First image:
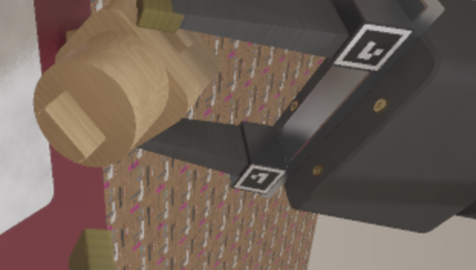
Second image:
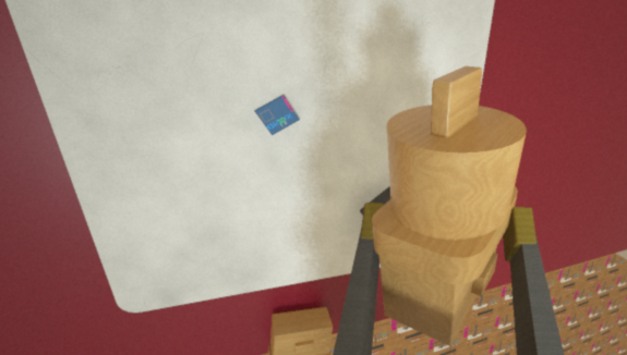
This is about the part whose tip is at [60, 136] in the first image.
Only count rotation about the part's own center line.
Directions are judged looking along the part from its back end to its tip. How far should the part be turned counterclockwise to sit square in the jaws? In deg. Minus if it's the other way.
-26
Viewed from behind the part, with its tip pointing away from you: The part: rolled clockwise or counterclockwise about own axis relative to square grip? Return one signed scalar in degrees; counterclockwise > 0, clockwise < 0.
26
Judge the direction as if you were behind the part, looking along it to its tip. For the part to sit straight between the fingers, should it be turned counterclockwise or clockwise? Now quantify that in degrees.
Clockwise, 26°
